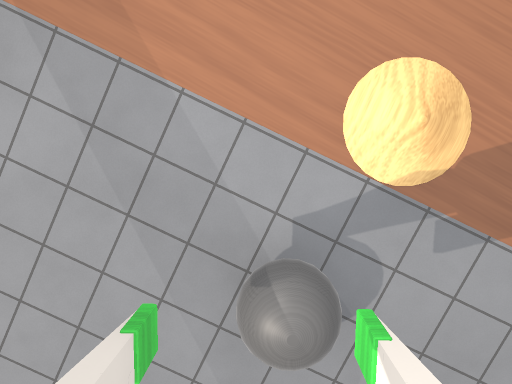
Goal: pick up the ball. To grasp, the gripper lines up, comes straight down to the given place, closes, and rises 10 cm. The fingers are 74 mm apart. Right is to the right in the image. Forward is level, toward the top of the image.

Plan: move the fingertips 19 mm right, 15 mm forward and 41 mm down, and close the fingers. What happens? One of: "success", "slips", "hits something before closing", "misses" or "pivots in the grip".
slips

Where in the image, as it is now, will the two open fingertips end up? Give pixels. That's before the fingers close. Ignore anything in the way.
(220, 257) and (372, 260)

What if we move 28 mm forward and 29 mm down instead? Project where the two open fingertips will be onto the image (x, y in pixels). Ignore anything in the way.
(176, 236) and (339, 239)

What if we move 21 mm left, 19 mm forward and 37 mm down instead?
(137, 249) and (291, 253)
